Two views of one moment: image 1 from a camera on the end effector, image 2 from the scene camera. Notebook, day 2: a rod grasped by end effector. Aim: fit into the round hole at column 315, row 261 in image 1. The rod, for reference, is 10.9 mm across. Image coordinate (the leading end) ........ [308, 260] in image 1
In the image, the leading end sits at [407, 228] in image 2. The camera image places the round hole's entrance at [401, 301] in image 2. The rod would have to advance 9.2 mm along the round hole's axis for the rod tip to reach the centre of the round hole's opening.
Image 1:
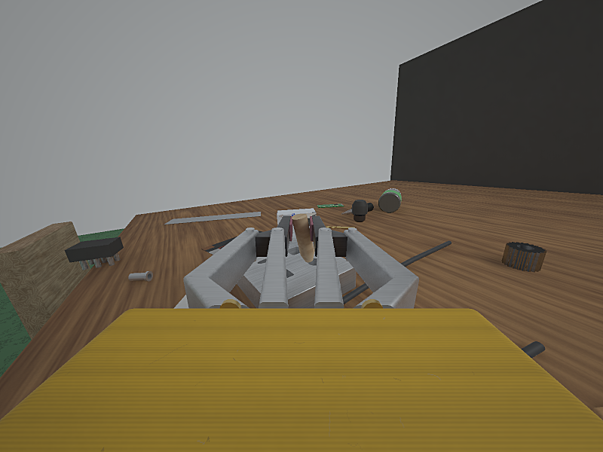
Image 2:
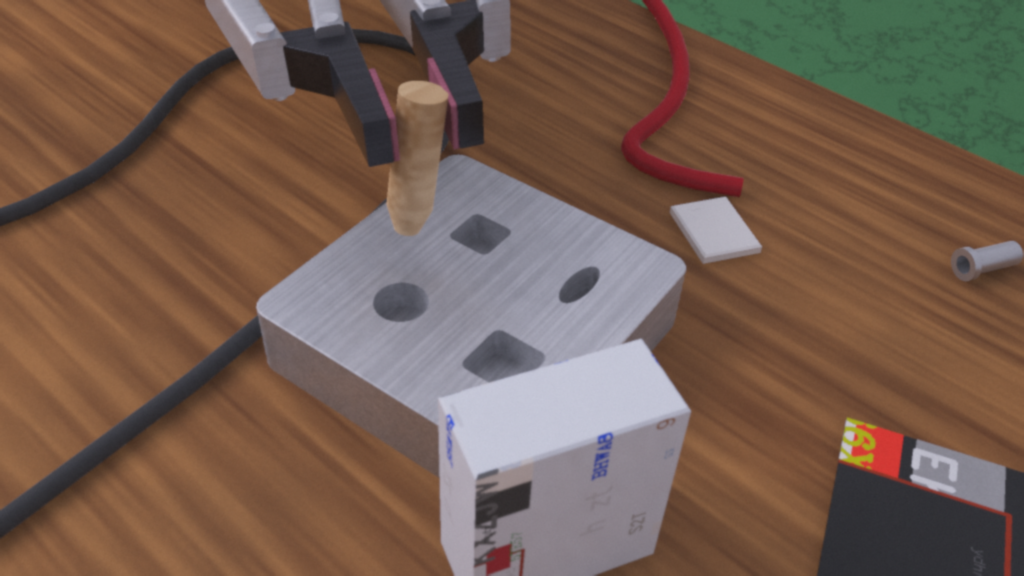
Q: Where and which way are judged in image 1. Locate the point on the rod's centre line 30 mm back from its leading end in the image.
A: [300, 224]
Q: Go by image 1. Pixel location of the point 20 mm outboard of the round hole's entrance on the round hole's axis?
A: [314, 239]
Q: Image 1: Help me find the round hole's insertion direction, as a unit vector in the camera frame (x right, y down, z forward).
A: [0.05, 0.95, 0.30]
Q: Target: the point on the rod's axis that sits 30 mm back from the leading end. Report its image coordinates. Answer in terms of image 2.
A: [420, 116]
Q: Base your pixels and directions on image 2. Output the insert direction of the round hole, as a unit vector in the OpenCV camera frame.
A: [-0.04, 0.72, 0.70]
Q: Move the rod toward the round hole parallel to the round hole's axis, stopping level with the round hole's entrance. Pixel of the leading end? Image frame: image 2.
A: [408, 257]
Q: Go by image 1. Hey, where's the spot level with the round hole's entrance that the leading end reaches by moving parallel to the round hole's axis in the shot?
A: [309, 270]
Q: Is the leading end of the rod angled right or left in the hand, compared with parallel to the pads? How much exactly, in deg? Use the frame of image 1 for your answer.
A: right, 12°
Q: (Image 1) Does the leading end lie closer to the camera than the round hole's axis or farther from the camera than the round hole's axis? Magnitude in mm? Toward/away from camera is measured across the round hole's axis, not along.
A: closer, 14.8 mm
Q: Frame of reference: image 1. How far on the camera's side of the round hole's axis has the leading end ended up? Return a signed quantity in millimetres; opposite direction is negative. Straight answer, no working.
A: 14.8
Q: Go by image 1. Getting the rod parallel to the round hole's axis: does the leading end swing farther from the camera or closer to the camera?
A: closer
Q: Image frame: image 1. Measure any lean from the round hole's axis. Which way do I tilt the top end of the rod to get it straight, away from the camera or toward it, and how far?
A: Away from the camera, 5 degrees
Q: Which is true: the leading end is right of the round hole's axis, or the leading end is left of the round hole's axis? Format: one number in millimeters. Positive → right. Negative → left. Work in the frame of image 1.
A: -4.9
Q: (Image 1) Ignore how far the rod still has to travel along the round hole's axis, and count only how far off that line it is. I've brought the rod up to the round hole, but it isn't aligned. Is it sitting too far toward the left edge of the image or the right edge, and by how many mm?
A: The left edge, 4.9 mm
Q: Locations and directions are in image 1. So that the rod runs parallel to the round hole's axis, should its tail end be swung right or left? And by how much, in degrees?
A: right, 9°
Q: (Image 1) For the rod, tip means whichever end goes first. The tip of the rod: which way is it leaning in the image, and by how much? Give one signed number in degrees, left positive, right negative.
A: -9°
